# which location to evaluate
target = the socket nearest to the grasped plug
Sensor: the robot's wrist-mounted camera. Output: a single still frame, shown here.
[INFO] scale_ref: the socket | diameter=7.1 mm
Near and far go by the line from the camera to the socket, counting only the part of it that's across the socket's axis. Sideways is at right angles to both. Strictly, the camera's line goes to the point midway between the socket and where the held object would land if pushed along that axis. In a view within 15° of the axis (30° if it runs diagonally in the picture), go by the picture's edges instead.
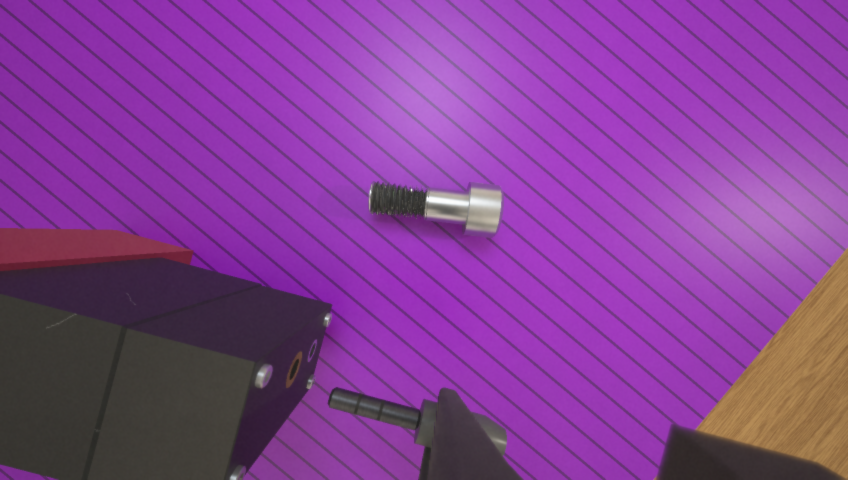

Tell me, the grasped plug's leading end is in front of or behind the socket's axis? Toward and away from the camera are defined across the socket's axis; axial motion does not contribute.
In front

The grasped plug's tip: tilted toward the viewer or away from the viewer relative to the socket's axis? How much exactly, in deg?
0 degrees

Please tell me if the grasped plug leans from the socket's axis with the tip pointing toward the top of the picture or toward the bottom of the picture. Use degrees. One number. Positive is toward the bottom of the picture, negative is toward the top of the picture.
0

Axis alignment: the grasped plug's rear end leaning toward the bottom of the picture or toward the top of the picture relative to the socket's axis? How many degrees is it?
0 degrees

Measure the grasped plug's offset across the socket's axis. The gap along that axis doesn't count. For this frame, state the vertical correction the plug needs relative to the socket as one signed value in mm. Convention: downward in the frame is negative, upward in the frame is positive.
+5.1 mm

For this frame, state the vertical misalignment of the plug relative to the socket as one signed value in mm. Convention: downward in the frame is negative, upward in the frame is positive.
-5.1 mm

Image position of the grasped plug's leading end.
(330, 396)

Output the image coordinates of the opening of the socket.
(294, 369)

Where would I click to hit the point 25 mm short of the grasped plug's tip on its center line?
(404, 416)

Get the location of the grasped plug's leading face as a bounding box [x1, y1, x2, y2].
[327, 389, 332, 403]

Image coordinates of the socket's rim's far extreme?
(296, 370)

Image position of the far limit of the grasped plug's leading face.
(331, 396)

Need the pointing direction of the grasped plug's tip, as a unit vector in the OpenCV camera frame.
[-0.96, -0.26, -0.01]

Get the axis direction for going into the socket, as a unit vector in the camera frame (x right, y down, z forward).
[-0.97, -0.26, -0.01]

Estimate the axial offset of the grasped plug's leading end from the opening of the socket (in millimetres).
14.9

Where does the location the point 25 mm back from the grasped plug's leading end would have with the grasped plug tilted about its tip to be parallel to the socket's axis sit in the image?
(404, 415)

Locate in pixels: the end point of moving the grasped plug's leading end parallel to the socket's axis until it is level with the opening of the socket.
(285, 384)
